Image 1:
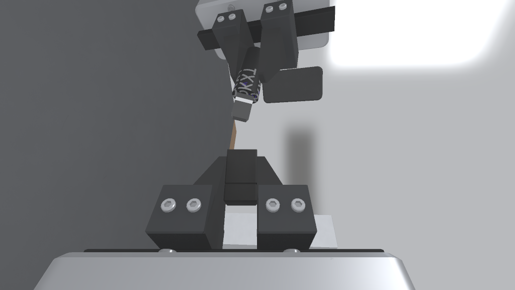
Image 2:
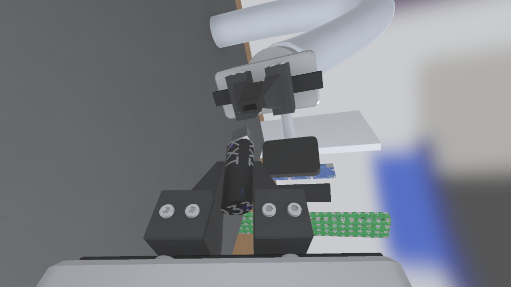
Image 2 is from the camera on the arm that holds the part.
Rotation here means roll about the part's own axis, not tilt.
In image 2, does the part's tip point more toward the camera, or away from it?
Away
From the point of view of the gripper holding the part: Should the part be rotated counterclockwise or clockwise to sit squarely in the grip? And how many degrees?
Clockwise, 26 deg
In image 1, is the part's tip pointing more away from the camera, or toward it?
Toward
